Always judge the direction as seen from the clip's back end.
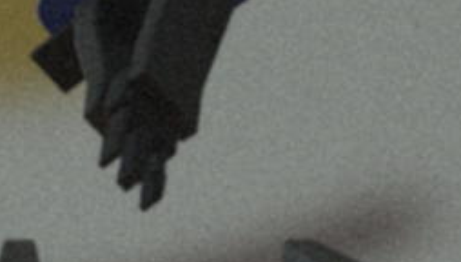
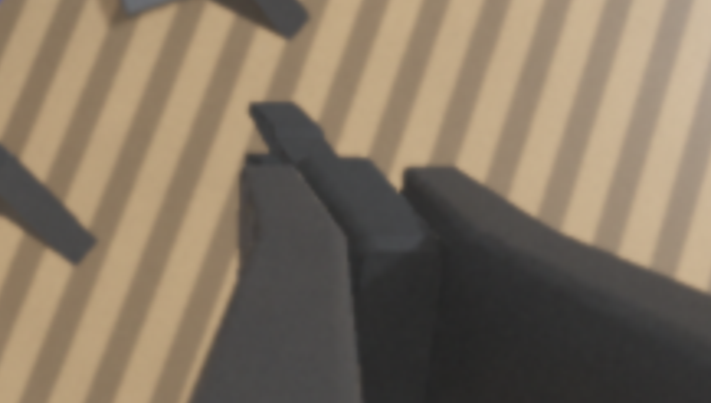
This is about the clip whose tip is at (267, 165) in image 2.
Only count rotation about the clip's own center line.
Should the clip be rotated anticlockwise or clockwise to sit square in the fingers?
anticlockwise
